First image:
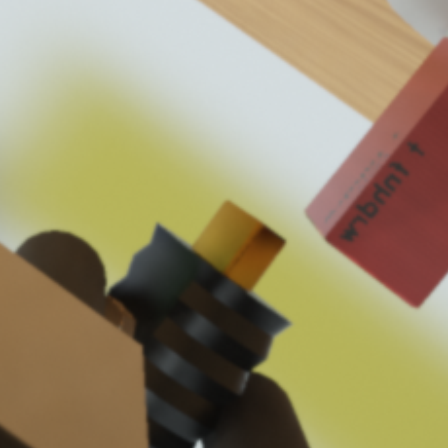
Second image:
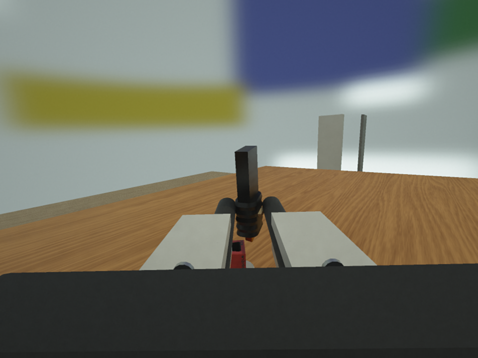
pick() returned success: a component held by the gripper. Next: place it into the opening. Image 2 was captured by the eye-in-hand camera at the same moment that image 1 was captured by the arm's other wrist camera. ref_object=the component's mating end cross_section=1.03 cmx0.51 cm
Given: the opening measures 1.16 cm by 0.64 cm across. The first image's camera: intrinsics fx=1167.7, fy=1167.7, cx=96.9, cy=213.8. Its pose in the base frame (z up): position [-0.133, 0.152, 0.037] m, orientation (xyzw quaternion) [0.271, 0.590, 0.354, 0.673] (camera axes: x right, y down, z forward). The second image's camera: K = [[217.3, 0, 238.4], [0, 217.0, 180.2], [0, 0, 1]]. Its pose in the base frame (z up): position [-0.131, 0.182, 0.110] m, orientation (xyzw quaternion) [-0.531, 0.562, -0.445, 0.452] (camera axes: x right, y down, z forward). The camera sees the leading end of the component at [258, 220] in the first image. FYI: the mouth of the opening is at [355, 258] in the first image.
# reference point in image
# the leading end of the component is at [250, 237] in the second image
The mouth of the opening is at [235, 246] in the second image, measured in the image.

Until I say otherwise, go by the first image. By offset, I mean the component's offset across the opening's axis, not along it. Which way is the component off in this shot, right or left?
It's off to the left.
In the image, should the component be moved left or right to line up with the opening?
Right
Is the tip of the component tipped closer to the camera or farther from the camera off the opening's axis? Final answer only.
farther
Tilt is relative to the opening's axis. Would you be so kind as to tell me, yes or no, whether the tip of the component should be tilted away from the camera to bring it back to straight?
No
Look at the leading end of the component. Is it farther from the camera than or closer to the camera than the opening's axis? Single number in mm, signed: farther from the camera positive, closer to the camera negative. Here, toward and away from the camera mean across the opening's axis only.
2
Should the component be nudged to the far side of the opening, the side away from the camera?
No
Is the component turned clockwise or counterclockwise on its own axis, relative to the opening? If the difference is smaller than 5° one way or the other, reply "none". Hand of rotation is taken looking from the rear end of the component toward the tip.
clockwise
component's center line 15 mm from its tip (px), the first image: [180, 328]
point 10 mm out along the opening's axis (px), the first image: [297, 329]
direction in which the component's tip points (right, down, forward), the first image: [0.58, -0.81, -0.05]
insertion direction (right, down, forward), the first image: [0.60, -0.78, -0.16]
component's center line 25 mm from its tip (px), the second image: [248, 201]
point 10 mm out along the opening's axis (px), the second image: [234, 231]
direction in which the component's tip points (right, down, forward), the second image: [0.06, 0.95, 0.30]
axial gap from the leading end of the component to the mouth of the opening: 3 mm
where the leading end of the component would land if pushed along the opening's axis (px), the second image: [250, 242]
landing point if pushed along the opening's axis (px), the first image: [277, 196]
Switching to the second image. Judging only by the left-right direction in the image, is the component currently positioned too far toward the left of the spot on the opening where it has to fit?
No
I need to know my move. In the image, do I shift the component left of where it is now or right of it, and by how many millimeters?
Left of it, 10 mm
